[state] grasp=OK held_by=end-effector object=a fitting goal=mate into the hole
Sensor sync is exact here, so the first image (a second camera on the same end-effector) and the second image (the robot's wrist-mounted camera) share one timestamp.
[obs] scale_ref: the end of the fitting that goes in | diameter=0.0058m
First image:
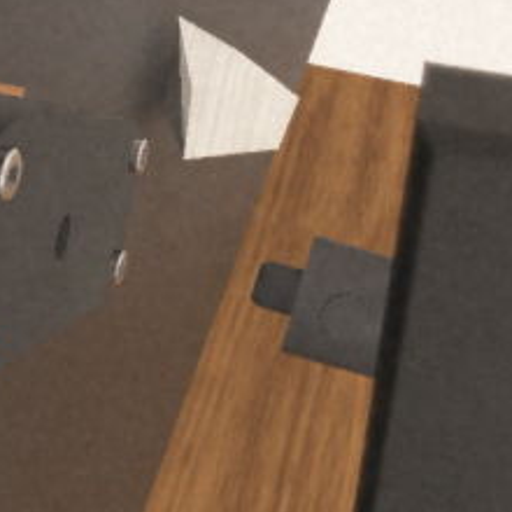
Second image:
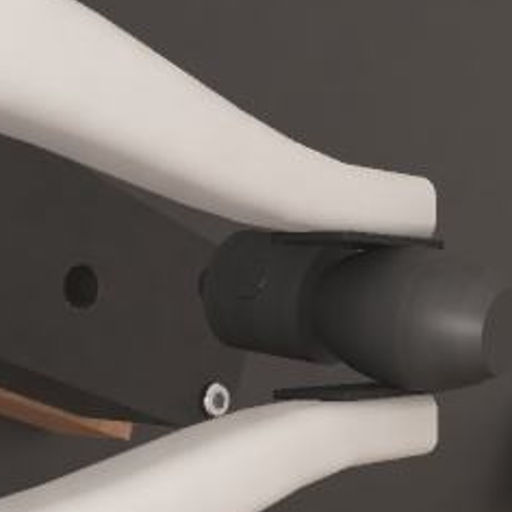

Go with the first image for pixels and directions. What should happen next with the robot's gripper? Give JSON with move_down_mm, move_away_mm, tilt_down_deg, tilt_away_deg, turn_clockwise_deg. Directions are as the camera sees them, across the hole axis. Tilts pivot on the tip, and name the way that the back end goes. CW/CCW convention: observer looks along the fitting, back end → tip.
{"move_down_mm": -0.6, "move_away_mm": 4.0, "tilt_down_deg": -5, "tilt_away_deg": -3, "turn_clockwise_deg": 0}
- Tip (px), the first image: [256, 281]
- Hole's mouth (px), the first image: [63, 238]
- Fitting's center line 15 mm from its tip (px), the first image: [373, 314]
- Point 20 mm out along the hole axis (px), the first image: [220, 269]
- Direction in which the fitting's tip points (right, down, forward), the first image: [-0.96, -0.28, -0.05]
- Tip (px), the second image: [210, 283]
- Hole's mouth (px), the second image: [82, 287]
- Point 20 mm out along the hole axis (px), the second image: [199, 293]
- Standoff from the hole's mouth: 25 mm
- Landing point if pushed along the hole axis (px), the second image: [61, 276]
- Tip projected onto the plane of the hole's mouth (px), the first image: [54, 241]
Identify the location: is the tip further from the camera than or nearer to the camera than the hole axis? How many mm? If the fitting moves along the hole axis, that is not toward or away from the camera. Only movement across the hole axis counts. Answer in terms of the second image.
Nearer, 4 mm
